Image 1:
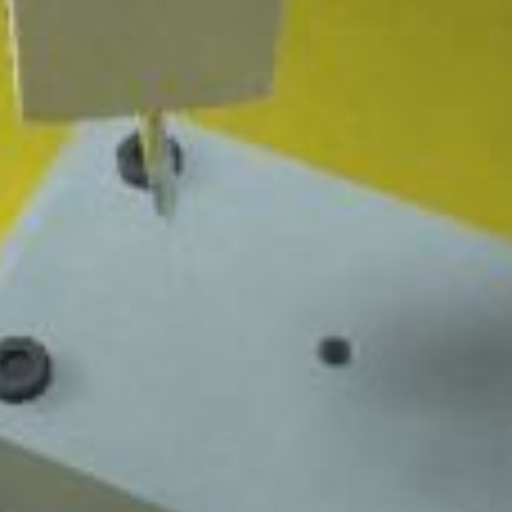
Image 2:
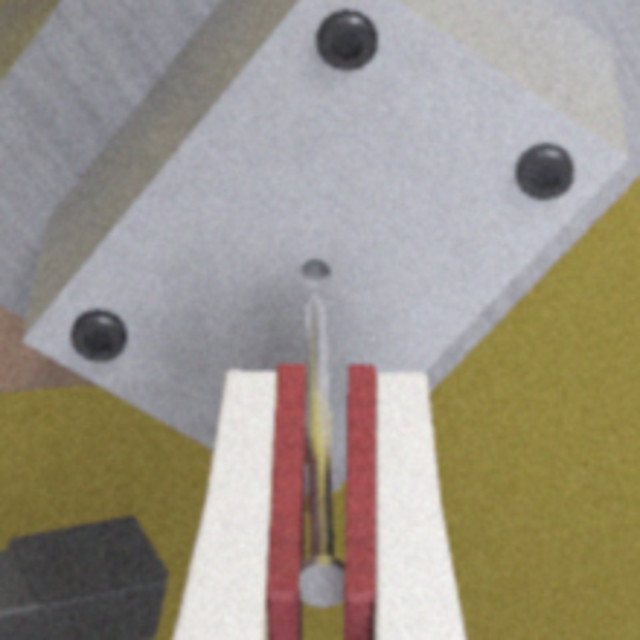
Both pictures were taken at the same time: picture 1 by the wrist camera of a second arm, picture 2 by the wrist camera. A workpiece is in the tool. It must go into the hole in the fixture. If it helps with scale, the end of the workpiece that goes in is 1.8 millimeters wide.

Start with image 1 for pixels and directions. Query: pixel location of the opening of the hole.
(336, 350)
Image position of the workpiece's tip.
(169, 224)
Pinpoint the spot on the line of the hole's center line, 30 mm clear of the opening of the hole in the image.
(338, 123)
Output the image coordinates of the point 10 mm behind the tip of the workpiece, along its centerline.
(154, 135)
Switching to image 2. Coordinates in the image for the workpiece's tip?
(314, 295)
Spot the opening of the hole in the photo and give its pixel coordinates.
(314, 272)
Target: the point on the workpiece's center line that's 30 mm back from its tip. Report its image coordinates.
(321, 518)
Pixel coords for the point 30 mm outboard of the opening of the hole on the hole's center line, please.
(307, 472)
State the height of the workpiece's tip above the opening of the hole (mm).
20.9 mm
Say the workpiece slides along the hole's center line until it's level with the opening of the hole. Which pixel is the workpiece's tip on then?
(319, 165)
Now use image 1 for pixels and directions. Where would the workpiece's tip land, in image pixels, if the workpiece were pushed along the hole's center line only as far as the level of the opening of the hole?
(188, 371)
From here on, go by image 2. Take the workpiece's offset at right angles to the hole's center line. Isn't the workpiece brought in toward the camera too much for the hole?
Yes
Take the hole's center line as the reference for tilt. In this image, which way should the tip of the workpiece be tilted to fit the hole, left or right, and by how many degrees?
Right, 2.1 degrees
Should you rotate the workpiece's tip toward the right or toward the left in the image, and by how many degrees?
Toward the right, 2.1°
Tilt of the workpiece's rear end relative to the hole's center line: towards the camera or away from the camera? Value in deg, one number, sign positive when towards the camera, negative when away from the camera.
1.3
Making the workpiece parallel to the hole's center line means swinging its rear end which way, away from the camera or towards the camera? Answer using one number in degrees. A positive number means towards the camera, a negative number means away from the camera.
-1.3
